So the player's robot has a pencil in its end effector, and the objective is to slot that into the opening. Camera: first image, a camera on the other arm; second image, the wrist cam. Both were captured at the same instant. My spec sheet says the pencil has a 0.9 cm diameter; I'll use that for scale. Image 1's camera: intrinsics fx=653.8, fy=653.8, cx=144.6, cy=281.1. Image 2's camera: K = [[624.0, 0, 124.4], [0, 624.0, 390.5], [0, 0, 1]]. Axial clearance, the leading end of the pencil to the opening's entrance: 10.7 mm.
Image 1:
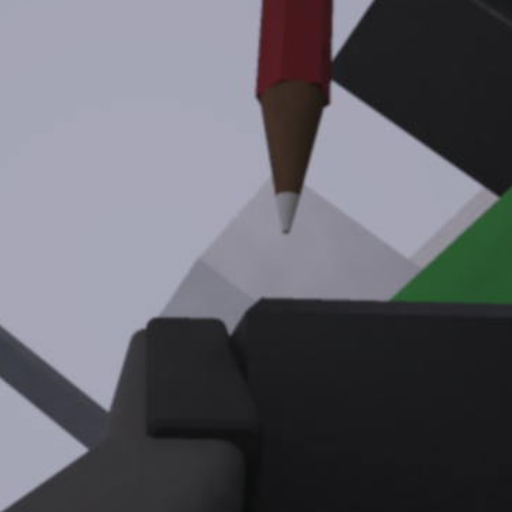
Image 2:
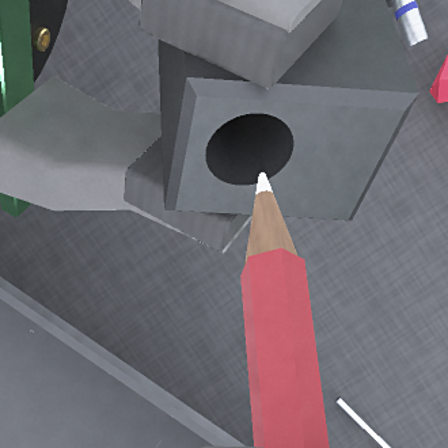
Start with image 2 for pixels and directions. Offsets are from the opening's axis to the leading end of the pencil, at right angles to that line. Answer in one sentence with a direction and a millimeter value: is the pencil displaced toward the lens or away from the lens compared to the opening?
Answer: It is displaced 4.2 mm toward the lens.
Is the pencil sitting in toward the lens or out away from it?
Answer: in
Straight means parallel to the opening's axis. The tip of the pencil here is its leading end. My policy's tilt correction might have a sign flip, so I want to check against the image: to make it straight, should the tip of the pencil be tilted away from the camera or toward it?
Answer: The tip should be tilted away from the camera.
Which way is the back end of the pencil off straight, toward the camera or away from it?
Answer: Away from the camera, by 5°.
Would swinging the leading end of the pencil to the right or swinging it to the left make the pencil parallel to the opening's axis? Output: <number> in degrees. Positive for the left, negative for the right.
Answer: 2
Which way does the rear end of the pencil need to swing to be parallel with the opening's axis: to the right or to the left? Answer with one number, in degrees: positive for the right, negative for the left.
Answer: 2
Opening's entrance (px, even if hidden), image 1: (331, 326)
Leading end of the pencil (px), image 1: (285, 232)
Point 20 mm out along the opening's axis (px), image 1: (320, 158)
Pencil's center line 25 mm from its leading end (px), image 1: (295, 44)
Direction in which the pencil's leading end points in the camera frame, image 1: [-0.11, 0.95, -0.30]
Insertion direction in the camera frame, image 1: [-0.02, 0.95, -0.30]
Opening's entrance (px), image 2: (249, 151)
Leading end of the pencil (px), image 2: (262, 174)
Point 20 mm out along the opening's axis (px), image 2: (261, 241)
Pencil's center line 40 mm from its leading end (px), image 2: (287, 420)
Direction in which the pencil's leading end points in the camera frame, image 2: [0.01, -0.91, 0.42]
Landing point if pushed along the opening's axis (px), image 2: (255, 128)
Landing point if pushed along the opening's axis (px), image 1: (290, 325)
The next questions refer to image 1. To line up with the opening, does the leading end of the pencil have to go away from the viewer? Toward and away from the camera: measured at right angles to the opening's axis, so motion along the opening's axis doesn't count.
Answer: Yes
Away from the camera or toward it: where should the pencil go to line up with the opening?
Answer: Away from it
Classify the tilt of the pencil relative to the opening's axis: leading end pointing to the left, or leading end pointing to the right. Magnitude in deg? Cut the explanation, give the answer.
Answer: Left, 5°
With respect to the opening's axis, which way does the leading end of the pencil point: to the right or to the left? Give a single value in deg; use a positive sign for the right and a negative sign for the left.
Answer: -5
